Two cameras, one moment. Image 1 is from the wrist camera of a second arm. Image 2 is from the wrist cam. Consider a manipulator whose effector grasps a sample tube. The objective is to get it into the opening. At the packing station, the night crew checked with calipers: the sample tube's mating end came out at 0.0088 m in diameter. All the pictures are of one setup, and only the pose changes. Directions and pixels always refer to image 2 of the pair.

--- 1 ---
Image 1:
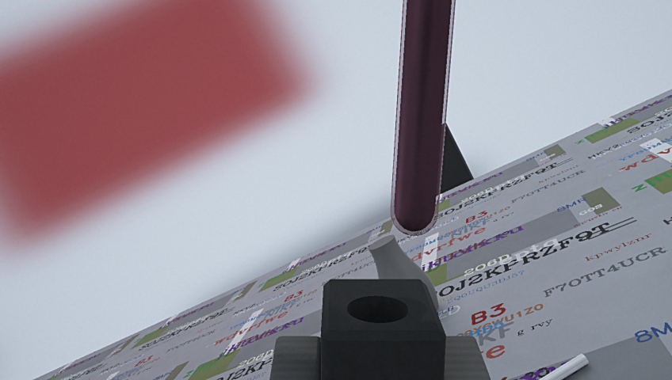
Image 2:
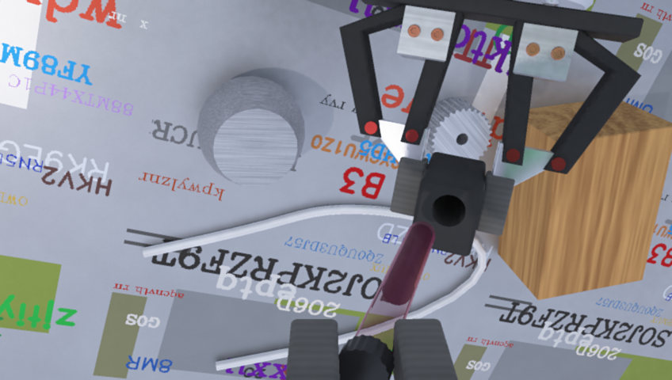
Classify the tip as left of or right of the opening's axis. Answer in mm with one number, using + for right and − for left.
-6.3

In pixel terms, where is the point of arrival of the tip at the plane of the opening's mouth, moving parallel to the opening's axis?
(427, 217)

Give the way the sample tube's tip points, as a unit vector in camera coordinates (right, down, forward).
[0.29, -0.28, 0.92]

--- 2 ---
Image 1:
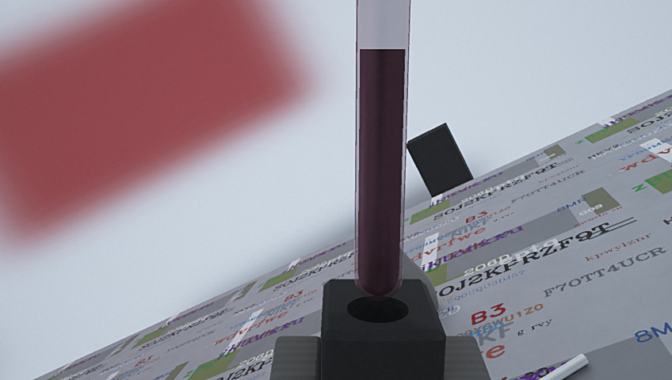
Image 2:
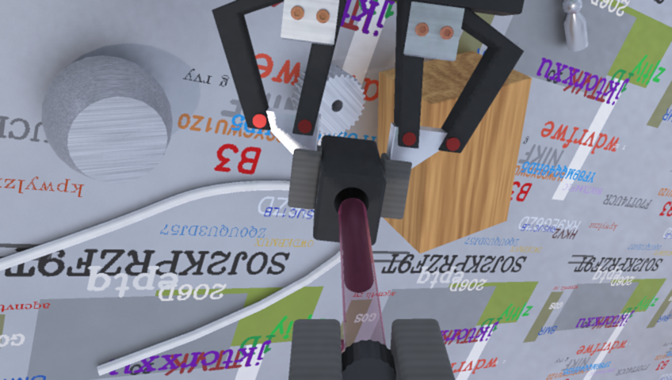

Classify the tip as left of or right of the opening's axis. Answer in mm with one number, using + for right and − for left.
0.0

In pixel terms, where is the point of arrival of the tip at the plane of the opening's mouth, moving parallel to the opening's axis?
(351, 203)

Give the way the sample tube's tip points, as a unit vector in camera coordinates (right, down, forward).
[-0.01, -0.39, 0.92]

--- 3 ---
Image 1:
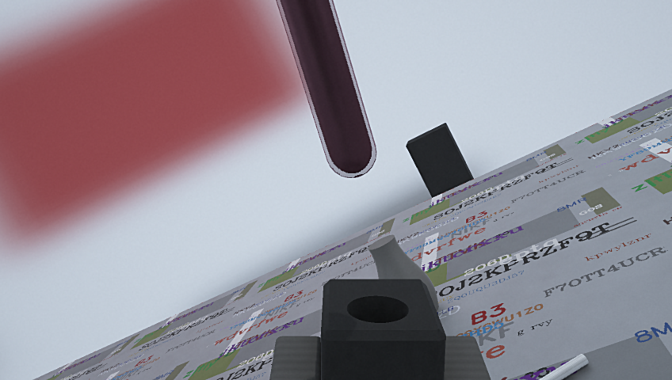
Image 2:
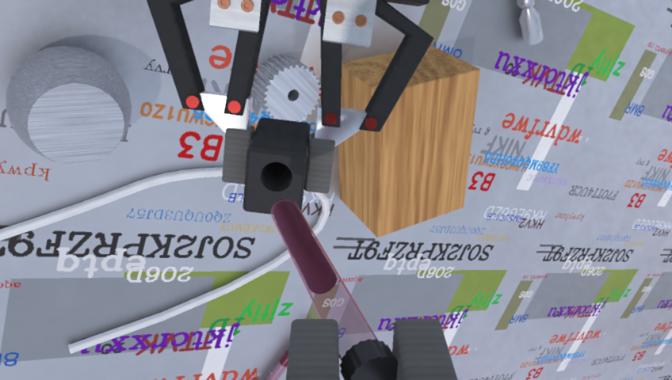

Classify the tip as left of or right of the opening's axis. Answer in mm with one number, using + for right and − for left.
3.8

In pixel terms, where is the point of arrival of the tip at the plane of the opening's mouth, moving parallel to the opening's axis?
(287, 176)

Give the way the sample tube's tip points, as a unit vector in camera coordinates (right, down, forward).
[-0.31, -0.39, 0.87]
